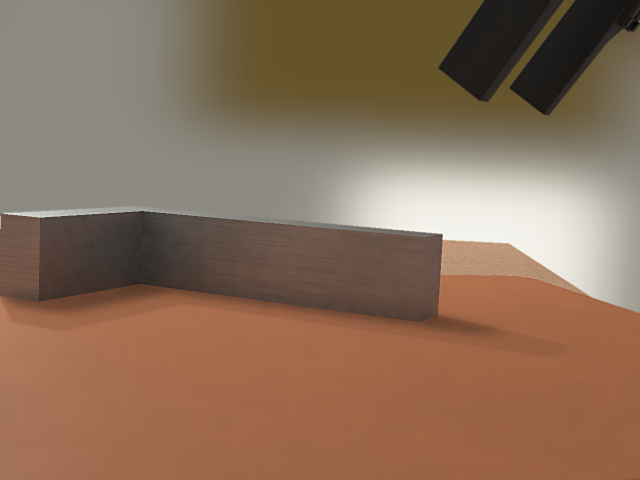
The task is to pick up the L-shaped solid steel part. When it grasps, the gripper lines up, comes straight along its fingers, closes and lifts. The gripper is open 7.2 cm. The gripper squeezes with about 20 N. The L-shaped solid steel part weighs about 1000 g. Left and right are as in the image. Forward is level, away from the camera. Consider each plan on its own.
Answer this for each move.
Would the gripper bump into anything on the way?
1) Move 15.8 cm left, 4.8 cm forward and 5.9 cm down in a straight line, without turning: Yes
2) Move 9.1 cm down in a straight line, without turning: Yes
